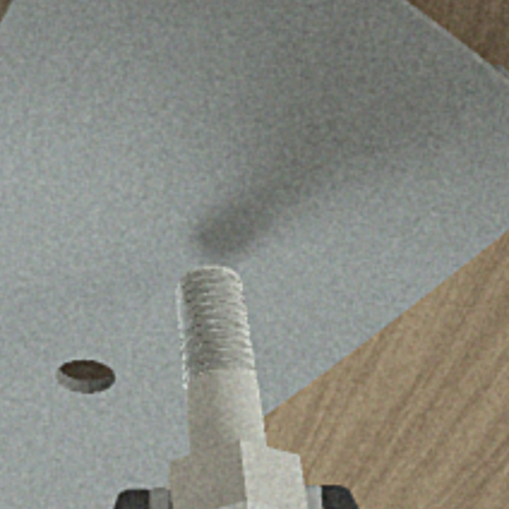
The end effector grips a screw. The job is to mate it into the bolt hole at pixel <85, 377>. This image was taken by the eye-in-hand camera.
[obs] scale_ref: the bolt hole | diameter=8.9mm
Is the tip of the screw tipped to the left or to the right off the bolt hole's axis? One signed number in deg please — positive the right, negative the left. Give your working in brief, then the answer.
Tip at (208, 286)
20 mm back along its center line: (226, 435)
If it were straight, that would be at (217, 436)
The difference has a component of 9.3 px to the right
At about 9.8 px/mm, that's 9.3 / 9.8 = 0.9 mm
Its rear end leans asin(0.9 / 20) = 3° that way, so its tip points to the left
Answer: -3
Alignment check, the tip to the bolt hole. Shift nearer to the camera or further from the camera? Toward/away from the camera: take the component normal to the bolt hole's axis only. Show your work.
Tip at (208, 286), bolt hole at (85, 377)
Gap along the axis ≈ 5.2 mm
Pushed straight in, it lands at (206, 253)
Its miss has a component of 124.2 px nearer to the camera
Scale that way ≈ 4.63 px/mm
Offset = 124.2 / 4.63 = 26.8 mm
Answer: Further
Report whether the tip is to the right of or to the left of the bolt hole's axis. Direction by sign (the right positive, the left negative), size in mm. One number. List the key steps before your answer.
Tip at (208, 286), bolt hole at (85, 377)
Gap along the axis ≈ 5.2 mm
Pushed straight in, it lands at (206, 253)
Its miss has a component of 119.1 px to the right
Scale that way ≈ 7.51 px/mm
Offset = 119.1 / 7.51 = 15.9 mm
Answer: 15.9
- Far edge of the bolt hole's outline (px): (87, 393)
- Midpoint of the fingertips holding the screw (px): (233, 497)
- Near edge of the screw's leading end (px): (211, 263)
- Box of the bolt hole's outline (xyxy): [55, 359, 115, 393]
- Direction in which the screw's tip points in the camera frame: [-0.05, -0.76, 0.65]
